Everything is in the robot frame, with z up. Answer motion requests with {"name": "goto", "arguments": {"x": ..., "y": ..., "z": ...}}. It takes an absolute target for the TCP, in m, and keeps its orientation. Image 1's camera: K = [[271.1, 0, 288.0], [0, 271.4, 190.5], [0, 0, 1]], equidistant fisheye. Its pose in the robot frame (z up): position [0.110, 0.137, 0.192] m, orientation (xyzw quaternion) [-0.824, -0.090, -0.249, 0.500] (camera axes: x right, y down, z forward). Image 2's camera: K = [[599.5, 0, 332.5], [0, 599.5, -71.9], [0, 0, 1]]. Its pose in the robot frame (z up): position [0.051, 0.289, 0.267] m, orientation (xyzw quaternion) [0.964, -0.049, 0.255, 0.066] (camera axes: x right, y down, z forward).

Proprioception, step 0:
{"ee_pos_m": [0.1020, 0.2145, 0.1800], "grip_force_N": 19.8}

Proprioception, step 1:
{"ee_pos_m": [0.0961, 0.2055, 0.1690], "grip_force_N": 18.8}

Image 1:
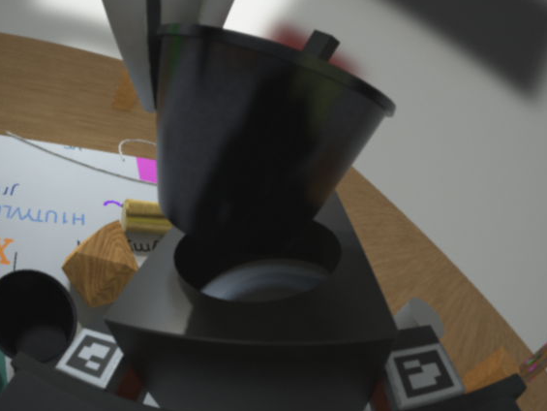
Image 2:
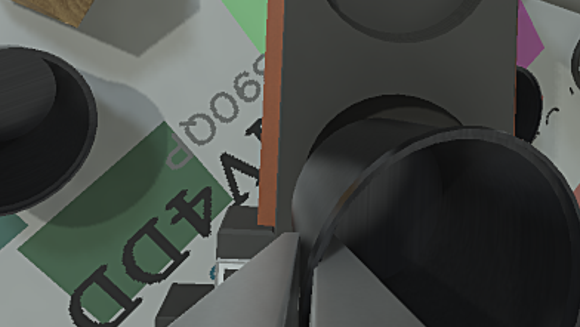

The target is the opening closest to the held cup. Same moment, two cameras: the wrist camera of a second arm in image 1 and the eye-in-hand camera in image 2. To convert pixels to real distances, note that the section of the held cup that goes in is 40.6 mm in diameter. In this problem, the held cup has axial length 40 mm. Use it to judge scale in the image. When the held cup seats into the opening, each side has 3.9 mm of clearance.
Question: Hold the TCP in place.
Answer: {"name": "goto", "arguments": {"x": 0.0961, "y": 0.2055, "z": 0.1690}}
